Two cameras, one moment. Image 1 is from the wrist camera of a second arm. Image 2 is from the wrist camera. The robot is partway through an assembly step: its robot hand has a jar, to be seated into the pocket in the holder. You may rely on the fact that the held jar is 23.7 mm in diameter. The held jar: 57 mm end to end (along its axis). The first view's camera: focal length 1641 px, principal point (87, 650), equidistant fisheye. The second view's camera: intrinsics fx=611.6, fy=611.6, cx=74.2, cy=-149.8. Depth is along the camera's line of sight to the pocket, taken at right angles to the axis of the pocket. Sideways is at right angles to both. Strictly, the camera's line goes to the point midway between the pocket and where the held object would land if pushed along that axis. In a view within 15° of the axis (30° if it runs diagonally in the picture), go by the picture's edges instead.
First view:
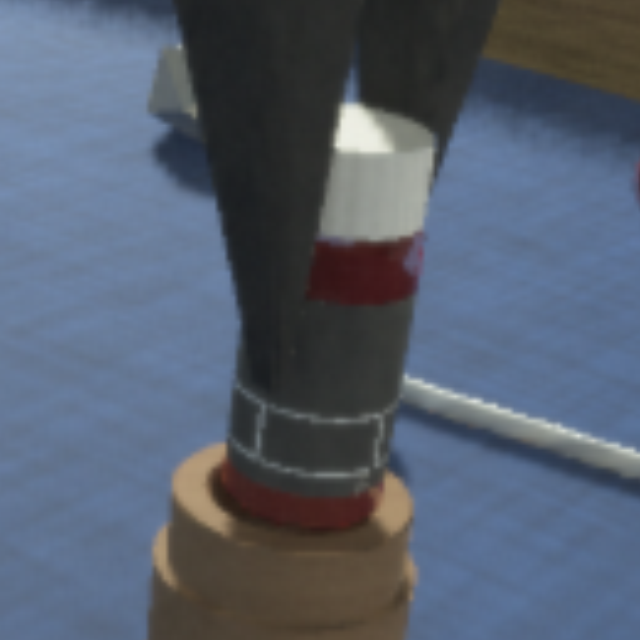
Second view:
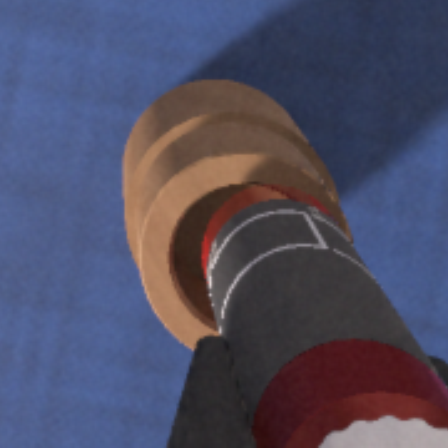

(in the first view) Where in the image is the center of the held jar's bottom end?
(300, 497)

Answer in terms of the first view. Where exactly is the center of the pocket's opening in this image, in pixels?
(293, 491)

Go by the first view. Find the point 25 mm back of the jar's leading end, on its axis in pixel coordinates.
(322, 343)

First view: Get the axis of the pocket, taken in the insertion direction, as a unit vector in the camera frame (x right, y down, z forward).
[-0.05, 0.83, 0.56]

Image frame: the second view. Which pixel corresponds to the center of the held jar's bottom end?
(270, 249)

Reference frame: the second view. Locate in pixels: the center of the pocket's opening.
(246, 259)

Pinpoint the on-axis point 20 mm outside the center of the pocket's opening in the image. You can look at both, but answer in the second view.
(280, 353)

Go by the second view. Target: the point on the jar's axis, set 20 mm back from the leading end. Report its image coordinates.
(310, 339)

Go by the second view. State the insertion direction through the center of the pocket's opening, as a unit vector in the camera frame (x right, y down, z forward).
[0.05, 0.02, 1.00]

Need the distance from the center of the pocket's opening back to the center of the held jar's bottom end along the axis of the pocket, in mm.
1.5 mm

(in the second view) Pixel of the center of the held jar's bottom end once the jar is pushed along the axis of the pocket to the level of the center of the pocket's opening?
(268, 243)

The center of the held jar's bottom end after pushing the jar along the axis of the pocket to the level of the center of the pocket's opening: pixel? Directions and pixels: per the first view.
(299, 506)

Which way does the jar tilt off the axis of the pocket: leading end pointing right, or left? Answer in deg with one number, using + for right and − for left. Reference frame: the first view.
-1

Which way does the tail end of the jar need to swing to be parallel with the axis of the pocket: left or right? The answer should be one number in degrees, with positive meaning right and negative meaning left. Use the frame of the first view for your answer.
-1

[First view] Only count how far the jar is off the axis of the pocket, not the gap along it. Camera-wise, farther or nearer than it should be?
Nearer
